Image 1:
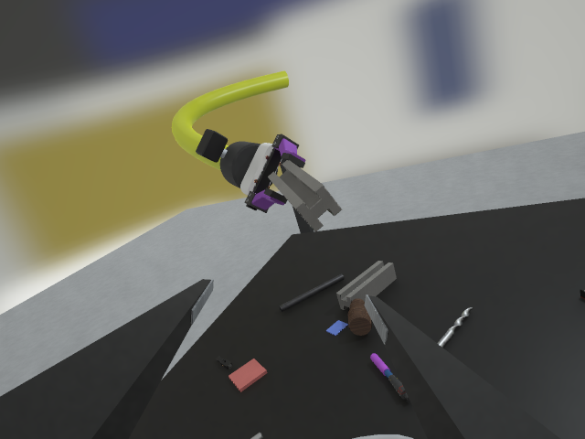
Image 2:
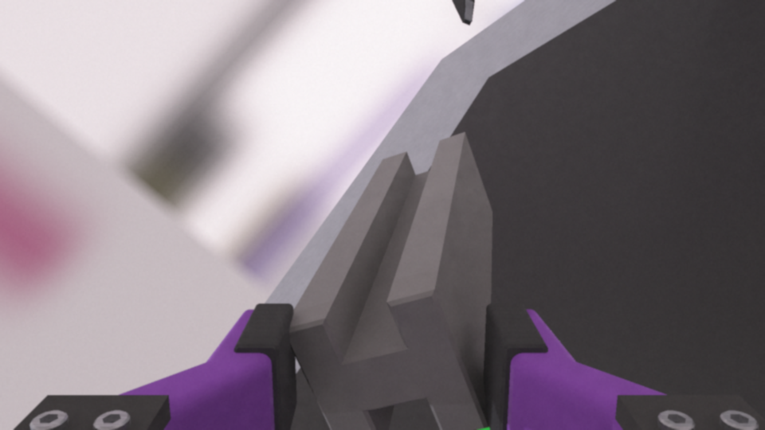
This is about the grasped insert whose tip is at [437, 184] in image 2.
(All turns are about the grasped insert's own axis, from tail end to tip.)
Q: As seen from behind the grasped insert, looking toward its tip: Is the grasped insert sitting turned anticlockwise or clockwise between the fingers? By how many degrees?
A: 21° anticlockwise
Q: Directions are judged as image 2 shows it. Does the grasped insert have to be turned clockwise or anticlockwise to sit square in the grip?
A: Clockwise
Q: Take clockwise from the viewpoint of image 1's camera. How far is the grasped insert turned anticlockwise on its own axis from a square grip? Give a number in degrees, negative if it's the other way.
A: -21
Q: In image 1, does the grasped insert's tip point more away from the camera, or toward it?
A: Toward
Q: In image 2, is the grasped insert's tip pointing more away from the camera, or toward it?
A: Away
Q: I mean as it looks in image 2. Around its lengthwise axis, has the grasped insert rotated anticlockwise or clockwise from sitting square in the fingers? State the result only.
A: Anticlockwise
